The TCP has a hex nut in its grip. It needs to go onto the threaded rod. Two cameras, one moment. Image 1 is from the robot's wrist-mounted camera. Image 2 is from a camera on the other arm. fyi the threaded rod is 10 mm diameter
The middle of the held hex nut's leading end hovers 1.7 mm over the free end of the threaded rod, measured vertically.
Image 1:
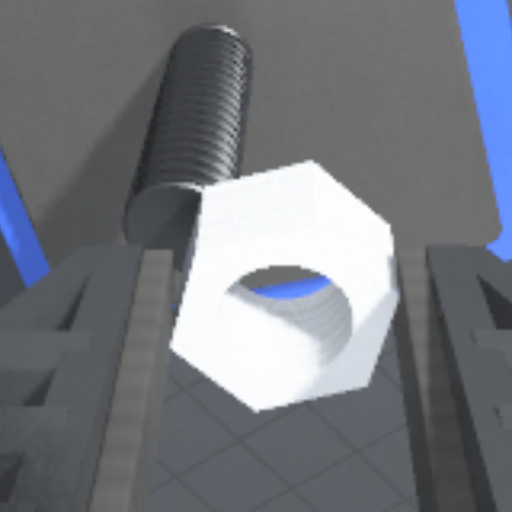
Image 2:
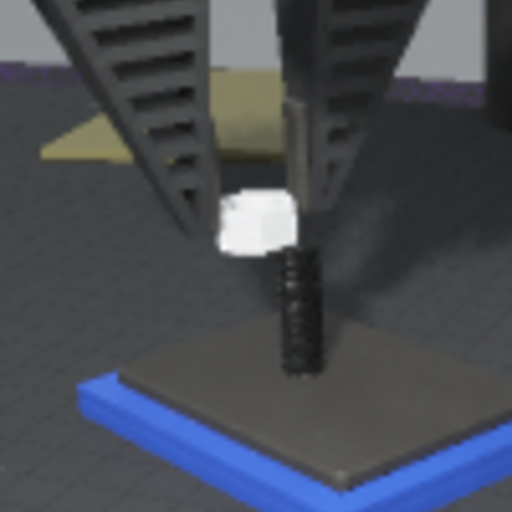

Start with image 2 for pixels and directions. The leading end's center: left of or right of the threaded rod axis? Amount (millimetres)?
Left, 8.8 mm

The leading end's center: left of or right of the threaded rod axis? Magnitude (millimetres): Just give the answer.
Left, 8.8 mm

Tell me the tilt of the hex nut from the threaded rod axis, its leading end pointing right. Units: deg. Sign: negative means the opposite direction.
1

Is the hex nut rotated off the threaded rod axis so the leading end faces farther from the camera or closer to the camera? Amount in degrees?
Farther, 2 deg

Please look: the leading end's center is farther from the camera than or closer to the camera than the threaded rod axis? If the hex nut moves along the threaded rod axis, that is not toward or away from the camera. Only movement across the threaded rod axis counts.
Closer

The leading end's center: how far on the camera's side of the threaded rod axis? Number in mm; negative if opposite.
3.3
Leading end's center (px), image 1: (284, 248)
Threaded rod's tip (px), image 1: (177, 229)
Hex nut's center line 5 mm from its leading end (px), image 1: (284, 289)
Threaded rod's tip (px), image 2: (297, 241)
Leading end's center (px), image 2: (256, 241)
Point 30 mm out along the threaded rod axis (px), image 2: (292, 105)
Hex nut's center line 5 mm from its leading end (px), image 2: (254, 218)
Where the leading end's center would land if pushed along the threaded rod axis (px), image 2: (256, 248)
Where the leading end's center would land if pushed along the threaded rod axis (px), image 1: (285, 234)
